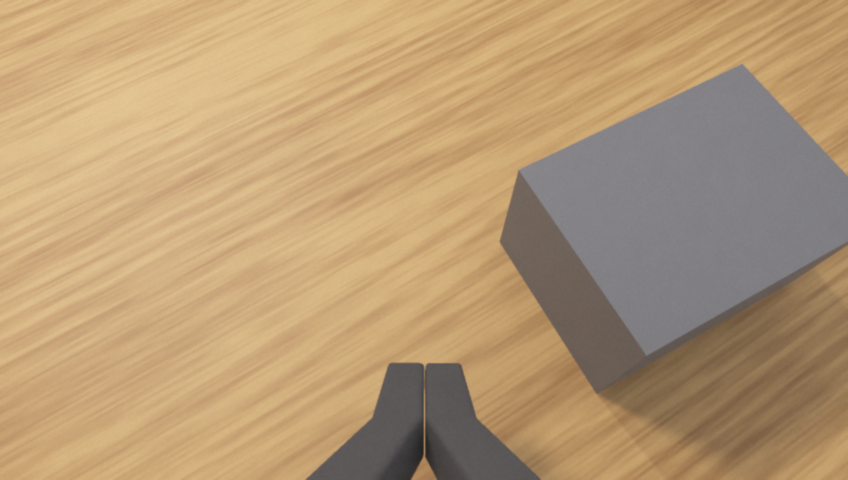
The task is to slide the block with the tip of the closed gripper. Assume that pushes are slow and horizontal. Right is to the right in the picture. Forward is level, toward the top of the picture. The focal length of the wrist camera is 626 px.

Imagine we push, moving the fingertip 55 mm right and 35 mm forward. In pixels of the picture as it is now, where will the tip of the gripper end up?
(646, 244)

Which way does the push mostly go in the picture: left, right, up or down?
right

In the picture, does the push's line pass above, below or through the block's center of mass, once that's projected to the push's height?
Through it

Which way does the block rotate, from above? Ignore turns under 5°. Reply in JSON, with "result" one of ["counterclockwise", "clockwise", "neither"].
{"result": "neither"}

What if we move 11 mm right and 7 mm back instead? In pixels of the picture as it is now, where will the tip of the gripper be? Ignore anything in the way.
(472, 413)

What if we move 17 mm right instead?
(500, 383)

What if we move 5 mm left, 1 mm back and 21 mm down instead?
(404, 404)

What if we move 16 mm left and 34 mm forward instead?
(360, 247)

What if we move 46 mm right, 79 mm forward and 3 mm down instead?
(586, 106)

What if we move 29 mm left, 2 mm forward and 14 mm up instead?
(284, 359)
